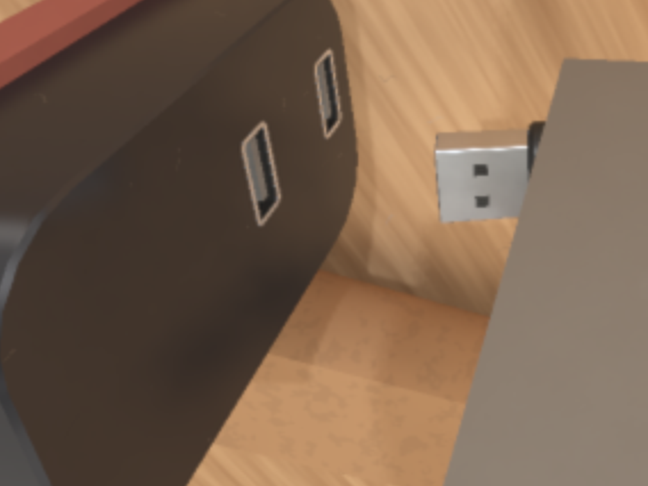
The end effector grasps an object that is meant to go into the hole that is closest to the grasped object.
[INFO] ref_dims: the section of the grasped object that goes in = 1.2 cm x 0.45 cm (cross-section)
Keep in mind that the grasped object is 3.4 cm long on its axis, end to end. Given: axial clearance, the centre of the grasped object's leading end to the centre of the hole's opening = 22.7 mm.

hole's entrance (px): (261, 173)
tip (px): (438, 178)
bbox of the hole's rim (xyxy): [243, 124, 278, 222]
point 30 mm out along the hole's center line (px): (490, 188)
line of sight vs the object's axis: 84.3°
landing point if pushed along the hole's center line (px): (266, 167)
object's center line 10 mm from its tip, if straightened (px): (512, 183)

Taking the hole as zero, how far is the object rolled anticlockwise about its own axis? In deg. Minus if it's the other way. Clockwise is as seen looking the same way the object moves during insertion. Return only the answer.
0.5

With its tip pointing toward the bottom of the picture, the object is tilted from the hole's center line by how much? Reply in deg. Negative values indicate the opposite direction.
7.3

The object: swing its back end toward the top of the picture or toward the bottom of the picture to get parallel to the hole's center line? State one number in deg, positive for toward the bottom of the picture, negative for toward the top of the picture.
7.3

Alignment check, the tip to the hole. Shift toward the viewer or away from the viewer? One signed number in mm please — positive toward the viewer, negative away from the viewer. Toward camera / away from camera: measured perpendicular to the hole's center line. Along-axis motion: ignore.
0.8

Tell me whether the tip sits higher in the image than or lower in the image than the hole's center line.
higher

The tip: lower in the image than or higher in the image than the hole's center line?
higher

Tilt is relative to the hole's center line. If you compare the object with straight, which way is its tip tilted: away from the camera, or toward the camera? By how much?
Toward the camera, 9.5 degrees

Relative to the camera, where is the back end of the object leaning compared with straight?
Away from the camera
